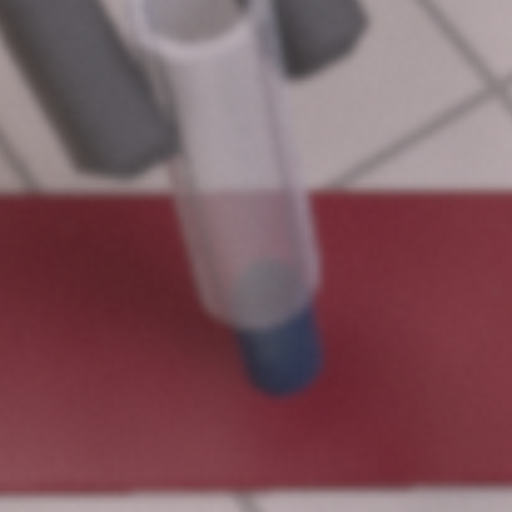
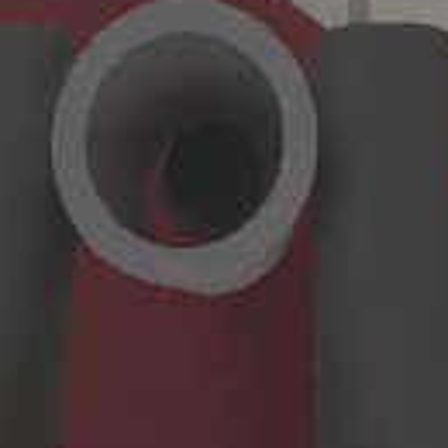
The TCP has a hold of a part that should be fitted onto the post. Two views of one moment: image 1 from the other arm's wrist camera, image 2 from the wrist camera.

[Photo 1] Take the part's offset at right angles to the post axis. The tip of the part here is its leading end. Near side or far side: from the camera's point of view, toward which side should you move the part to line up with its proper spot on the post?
Near side

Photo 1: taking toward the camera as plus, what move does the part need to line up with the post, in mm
+1.4 mm
